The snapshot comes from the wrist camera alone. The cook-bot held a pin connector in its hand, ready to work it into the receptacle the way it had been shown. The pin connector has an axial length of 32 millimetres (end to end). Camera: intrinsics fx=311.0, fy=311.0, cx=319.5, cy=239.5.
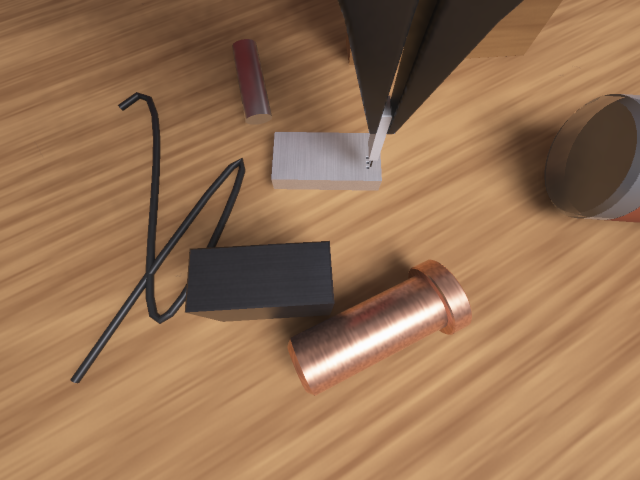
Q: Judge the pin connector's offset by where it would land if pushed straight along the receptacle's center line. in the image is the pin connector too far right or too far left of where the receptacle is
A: too far right
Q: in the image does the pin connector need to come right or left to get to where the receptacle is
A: left
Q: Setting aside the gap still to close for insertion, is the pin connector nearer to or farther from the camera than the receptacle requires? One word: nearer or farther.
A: nearer
